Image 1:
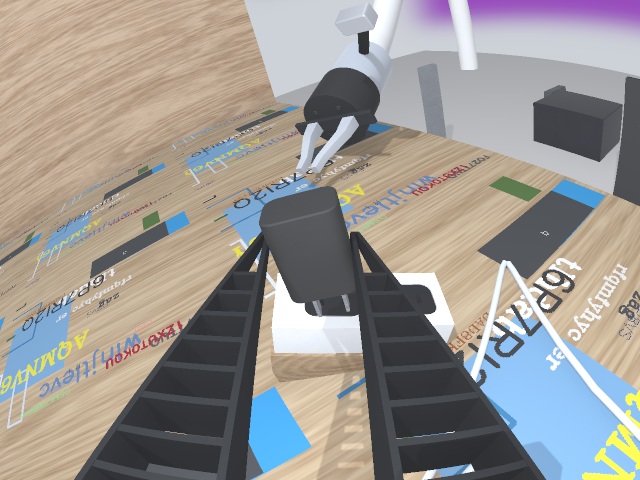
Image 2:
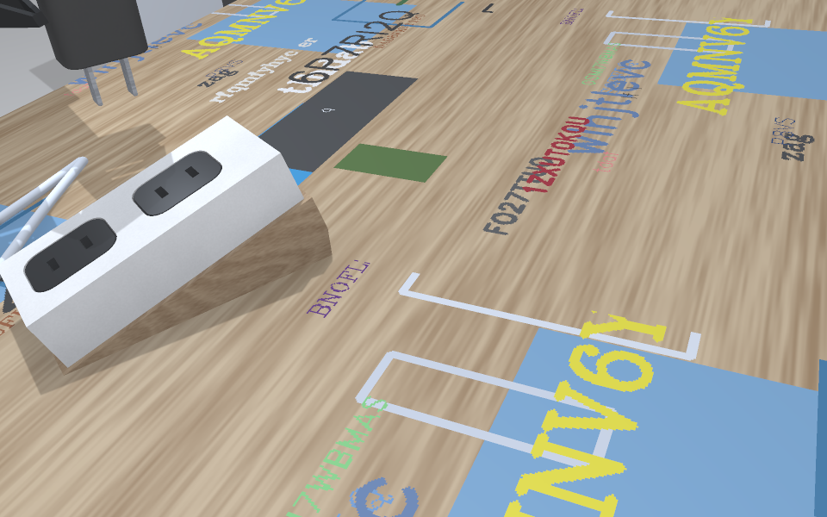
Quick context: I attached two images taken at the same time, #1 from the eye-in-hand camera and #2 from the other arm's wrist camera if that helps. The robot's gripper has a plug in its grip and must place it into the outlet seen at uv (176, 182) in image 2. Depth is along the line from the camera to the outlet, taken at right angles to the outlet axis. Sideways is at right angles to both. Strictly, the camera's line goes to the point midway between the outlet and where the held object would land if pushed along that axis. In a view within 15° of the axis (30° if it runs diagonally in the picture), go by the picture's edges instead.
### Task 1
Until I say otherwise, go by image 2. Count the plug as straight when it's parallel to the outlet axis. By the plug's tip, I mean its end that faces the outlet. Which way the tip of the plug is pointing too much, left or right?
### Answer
It points too much to the left.
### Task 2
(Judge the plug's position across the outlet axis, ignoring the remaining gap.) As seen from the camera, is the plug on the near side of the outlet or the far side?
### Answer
far
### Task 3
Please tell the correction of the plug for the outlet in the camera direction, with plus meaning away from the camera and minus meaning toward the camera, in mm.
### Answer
-30.8 mm
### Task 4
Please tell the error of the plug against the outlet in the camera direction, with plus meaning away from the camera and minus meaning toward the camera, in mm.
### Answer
+30.8 mm
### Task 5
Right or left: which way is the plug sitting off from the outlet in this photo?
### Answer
left
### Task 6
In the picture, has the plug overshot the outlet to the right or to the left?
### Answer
It has overshot to the left.
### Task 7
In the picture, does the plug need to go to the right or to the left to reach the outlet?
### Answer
It needs to go to the right.
